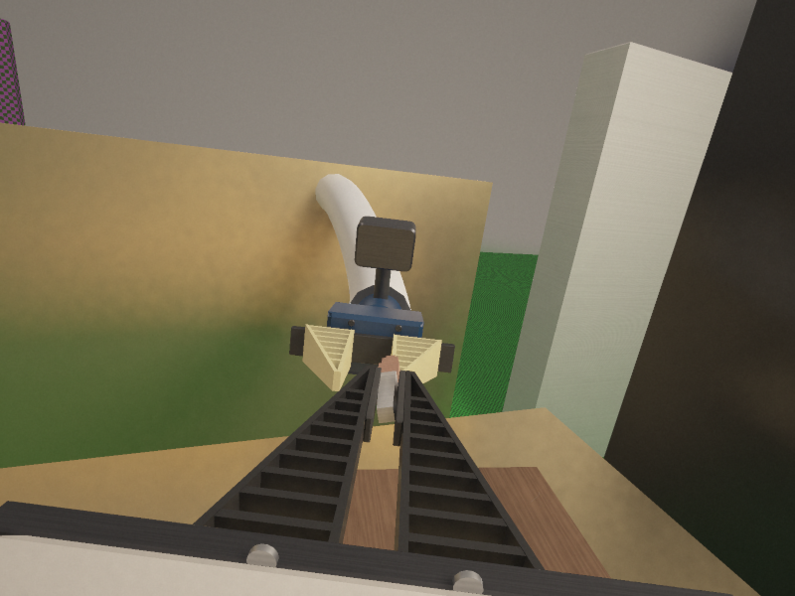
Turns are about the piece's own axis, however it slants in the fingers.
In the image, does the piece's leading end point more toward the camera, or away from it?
Away
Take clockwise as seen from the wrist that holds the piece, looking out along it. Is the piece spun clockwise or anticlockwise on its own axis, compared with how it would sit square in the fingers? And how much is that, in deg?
Anticlockwise, 15 deg
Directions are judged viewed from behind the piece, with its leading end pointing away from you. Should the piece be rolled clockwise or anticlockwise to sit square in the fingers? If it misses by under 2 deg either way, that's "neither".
Clockwise
